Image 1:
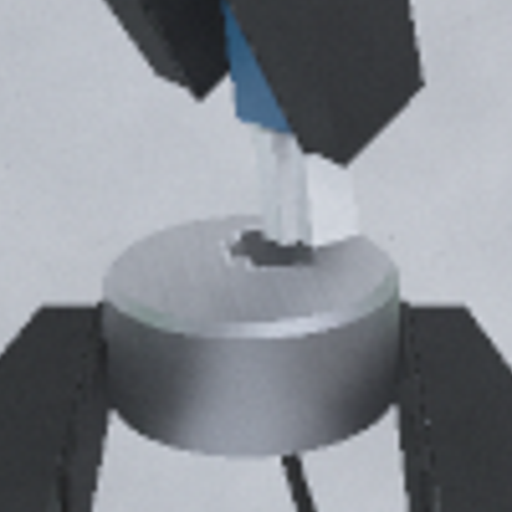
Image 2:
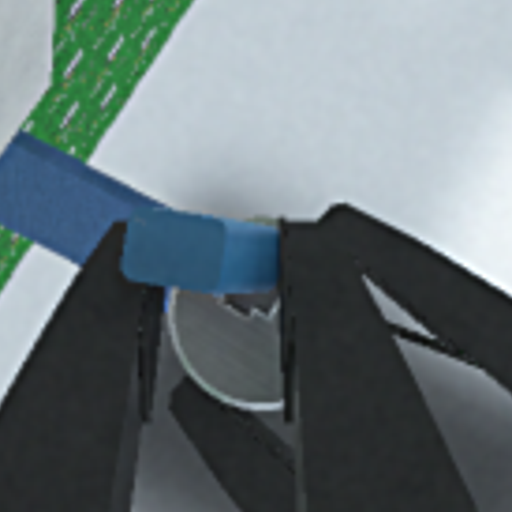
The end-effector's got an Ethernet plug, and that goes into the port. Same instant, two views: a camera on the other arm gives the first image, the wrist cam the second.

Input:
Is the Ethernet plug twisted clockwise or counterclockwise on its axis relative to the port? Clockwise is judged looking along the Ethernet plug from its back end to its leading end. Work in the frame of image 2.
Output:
counterclockwise
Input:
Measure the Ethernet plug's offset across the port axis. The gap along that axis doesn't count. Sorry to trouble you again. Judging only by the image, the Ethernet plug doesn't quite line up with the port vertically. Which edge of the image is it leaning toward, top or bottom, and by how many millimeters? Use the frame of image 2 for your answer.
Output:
Top, 5.1 mm
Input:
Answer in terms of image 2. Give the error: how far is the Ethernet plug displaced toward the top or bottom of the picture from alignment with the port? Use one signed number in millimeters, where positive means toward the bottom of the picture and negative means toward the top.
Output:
-5.1 mm
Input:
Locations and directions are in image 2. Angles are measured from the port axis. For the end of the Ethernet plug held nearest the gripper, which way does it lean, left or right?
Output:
left
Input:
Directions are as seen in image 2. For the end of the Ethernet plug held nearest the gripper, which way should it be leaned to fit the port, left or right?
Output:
right
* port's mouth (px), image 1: (274, 247)
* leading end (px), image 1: (311, 233)
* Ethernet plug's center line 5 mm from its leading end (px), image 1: (307, 196)
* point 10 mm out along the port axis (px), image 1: (273, 173)
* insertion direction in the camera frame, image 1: [0.01, 0.94, 0.33]
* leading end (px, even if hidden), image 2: (256, 255)
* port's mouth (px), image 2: (250, 282)
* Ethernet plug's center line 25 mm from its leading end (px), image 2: (224, 253)
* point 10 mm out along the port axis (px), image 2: (244, 282)
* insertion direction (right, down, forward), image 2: [0.09, 0.12, 0.99]
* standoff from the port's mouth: 0.9 mm
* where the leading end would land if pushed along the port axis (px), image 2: (256, 255)
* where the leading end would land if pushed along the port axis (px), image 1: (311, 240)
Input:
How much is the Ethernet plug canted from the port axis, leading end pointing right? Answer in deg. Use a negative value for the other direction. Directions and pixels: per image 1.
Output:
+5
